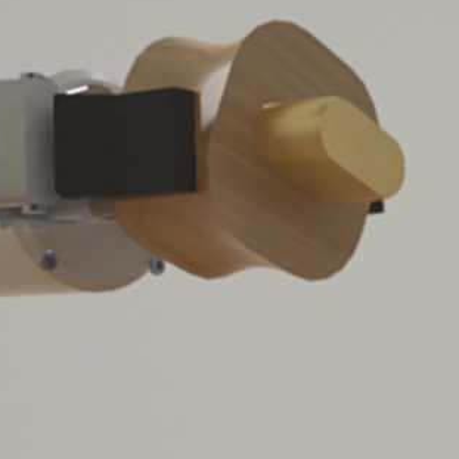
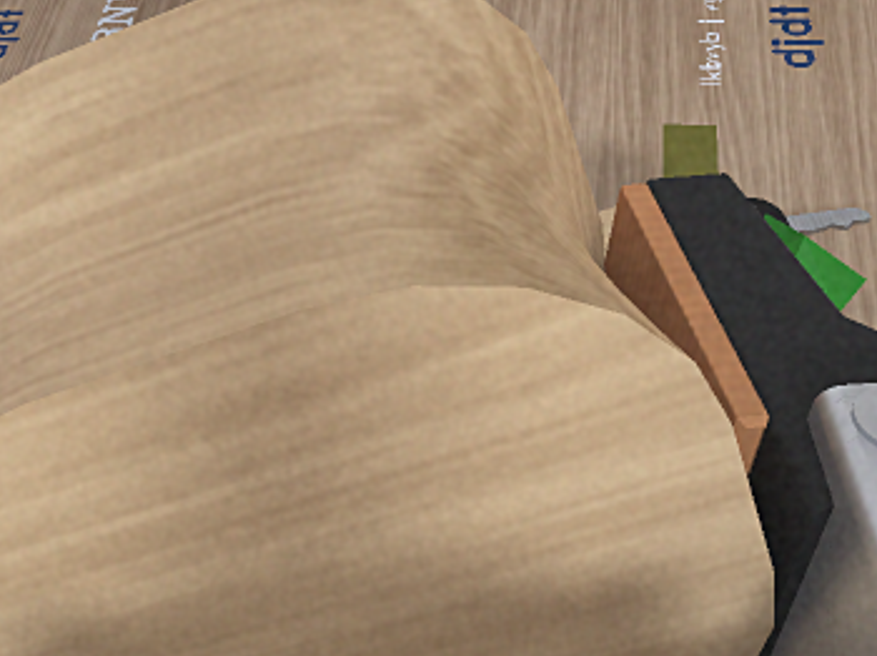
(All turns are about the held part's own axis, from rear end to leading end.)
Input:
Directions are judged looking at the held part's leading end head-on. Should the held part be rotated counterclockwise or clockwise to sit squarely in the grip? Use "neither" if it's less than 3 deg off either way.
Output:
counterclockwise
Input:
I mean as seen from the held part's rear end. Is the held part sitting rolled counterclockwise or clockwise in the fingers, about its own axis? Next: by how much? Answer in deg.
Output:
counterclockwise, 20 deg
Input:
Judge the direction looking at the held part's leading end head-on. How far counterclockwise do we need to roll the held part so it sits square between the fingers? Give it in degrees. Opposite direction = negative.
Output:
20
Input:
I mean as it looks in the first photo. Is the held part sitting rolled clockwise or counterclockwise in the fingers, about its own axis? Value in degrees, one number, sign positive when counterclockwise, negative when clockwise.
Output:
-20
